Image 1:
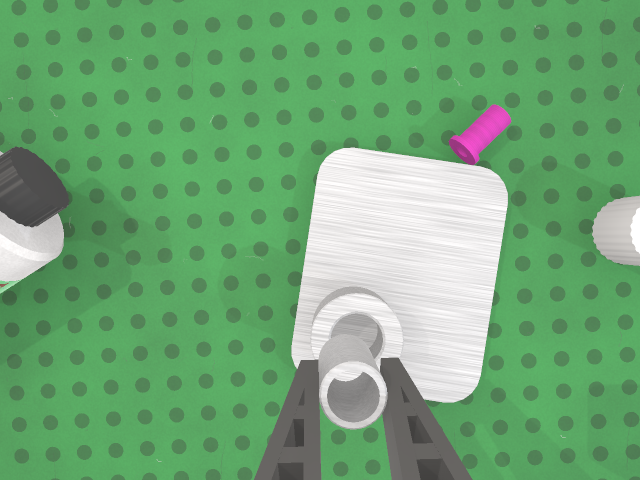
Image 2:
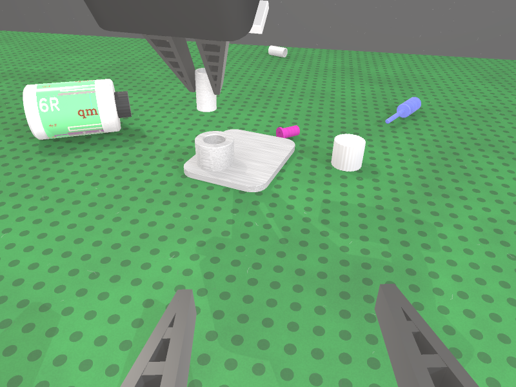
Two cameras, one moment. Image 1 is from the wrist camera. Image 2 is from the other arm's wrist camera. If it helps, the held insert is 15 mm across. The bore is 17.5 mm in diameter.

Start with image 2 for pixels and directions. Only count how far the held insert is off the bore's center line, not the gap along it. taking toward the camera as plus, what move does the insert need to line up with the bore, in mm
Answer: +2 mm
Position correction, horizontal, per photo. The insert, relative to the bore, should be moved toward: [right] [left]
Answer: Right
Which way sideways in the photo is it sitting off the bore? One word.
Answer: left
